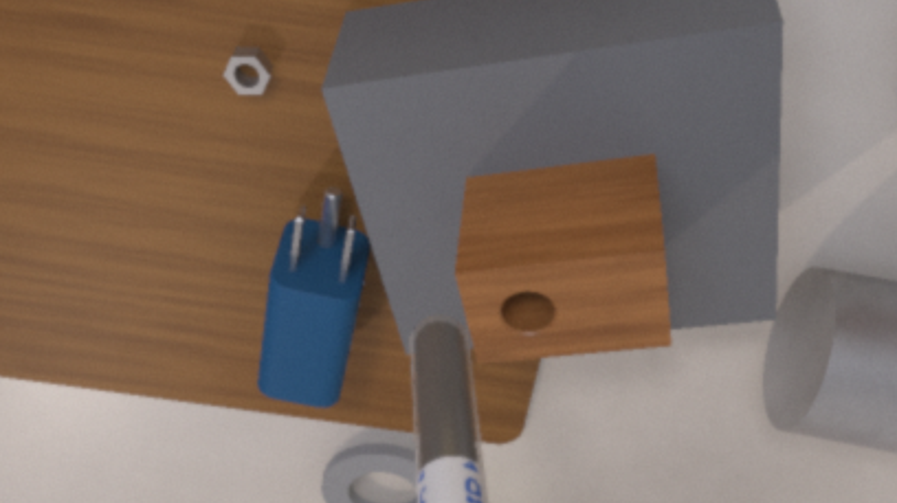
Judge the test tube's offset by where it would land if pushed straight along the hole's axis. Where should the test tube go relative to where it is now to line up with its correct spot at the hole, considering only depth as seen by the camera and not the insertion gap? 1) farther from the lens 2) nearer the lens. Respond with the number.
1

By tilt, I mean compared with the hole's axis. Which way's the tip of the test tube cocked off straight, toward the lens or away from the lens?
Away

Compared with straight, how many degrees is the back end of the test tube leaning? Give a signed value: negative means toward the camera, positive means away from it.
-6.3°

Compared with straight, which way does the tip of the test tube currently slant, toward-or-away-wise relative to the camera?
Away from the camera

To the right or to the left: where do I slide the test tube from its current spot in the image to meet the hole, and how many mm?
To the right, 15.6 mm

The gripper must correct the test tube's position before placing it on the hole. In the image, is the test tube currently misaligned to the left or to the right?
To the left

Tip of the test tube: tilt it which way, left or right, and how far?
7.8° to the right
